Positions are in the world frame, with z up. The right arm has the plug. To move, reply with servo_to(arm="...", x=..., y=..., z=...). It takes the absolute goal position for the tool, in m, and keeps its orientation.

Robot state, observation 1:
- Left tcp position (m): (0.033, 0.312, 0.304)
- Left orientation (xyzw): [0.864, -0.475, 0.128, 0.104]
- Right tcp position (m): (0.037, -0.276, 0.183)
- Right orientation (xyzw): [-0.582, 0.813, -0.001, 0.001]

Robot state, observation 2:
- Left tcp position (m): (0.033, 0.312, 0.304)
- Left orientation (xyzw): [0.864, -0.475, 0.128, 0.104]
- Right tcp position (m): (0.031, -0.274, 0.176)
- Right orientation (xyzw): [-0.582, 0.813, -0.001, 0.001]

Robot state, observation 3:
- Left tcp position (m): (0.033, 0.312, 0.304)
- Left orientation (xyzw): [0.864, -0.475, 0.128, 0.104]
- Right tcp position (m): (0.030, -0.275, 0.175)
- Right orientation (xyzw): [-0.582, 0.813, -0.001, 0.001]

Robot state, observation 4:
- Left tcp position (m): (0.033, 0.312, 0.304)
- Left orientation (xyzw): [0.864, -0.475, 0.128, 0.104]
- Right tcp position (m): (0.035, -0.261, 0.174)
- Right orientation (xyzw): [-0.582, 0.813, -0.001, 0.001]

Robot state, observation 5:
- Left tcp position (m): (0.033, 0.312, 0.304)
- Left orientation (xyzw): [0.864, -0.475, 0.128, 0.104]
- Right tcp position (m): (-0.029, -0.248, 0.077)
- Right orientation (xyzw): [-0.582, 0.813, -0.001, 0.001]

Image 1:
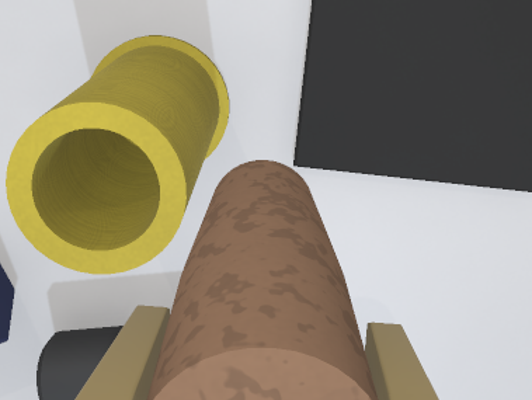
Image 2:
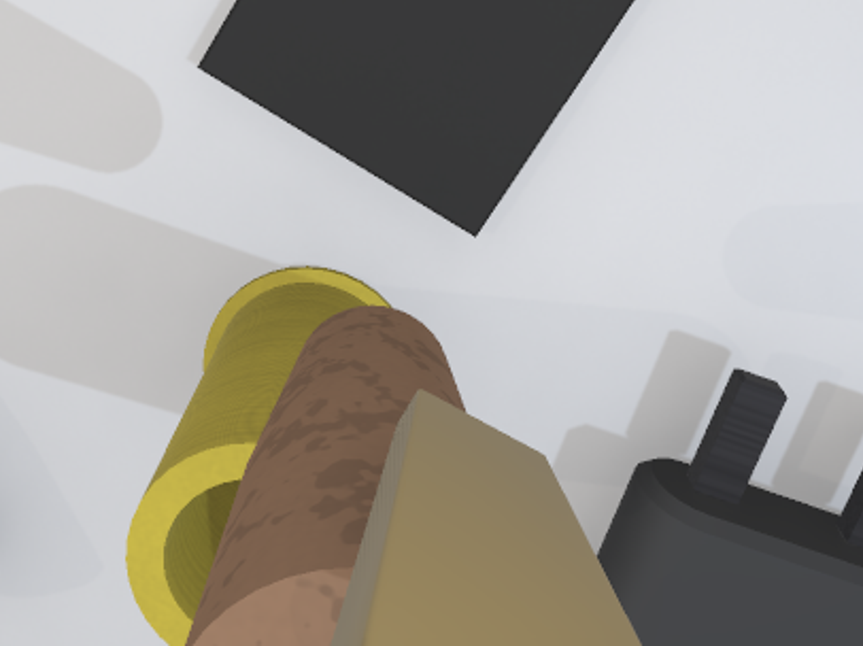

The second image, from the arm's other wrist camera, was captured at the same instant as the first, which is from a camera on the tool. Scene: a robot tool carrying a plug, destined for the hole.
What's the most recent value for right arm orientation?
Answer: [-0.582, 0.813, -0.001, 0.001]
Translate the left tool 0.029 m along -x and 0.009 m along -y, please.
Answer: servo_to(arm="left", x=0.004, y=0.303, z=0.304)
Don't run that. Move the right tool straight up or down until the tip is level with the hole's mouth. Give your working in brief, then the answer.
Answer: Now at (-0.029, -0.248, 0.077)
Move by (0.000, 0.000, -0.002)
x: -0.029 + 0.000 = -0.029
y: -0.248 + 0.000 = -0.248
z: 0.077 - 0.002 = 0.075
Final answer: servo_to(arm="right", x=-0.029, y=-0.248, z=0.075)
